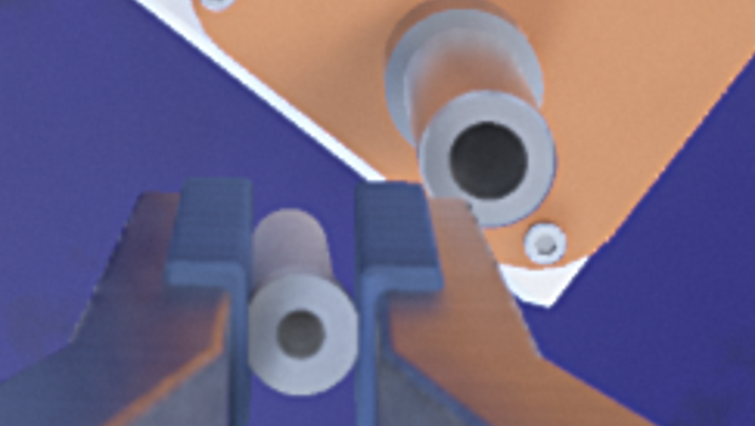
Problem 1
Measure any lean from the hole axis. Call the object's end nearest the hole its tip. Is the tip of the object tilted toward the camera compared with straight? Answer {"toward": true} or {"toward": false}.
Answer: {"toward": false}
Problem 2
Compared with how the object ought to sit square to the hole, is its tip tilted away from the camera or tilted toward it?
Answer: Away from the camera
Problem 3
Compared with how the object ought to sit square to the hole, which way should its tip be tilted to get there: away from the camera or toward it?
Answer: Toward it
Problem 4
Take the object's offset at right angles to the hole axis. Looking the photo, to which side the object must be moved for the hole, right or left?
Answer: Right
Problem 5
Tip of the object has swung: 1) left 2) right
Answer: 1
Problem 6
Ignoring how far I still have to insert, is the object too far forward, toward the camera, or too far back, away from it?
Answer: It's too far back.
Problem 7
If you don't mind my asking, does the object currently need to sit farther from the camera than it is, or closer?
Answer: closer
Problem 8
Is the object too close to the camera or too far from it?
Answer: Too far
